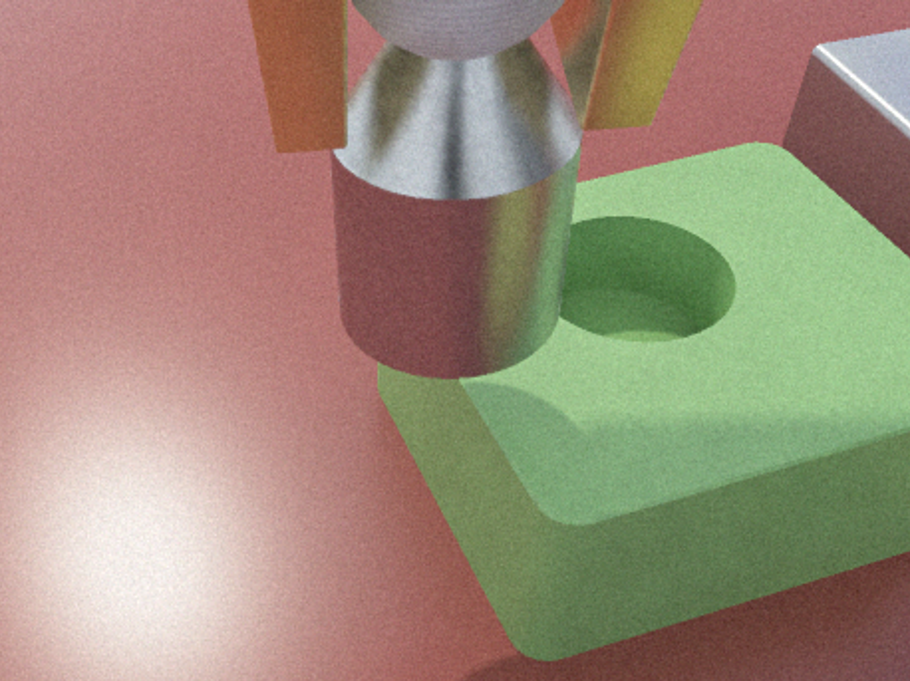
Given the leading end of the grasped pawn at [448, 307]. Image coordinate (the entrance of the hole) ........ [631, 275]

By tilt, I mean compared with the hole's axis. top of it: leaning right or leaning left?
left

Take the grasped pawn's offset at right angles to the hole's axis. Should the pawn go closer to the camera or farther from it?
Farther

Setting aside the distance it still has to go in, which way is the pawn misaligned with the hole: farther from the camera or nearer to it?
Nearer

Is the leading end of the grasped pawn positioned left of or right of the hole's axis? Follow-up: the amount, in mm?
Left, 18.9 mm

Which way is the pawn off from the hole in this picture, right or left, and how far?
Left, 18.9 mm

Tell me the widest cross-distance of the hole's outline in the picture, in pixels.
206 px

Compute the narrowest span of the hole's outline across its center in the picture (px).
123 px

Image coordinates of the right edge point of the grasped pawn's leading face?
[553, 317]

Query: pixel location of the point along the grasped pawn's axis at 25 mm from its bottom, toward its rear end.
[455, 78]

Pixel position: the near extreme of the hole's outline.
[626, 340]

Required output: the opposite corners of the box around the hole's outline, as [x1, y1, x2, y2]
[531, 216, 735, 342]

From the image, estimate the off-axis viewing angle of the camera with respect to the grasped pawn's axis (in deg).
50°

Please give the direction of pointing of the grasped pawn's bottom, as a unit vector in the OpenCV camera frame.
[0.08, 0.66, 0.75]

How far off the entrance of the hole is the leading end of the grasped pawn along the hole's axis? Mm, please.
12.0 mm

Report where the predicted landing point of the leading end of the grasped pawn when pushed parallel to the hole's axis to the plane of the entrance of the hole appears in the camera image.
[442, 392]

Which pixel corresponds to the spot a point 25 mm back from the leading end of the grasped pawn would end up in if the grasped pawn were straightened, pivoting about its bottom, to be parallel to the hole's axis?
[464, 77]

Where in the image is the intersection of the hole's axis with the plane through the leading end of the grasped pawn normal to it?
[651, 189]

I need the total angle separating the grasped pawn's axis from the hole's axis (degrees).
2°
